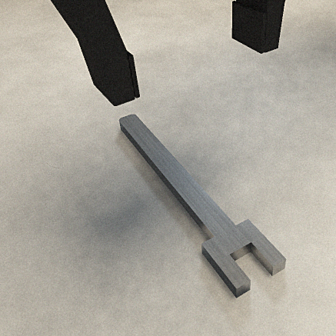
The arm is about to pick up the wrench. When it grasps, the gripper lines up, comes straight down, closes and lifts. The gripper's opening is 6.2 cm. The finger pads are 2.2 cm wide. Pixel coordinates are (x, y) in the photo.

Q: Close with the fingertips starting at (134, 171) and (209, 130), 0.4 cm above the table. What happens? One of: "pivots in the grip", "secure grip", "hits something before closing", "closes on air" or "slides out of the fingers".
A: secure grip
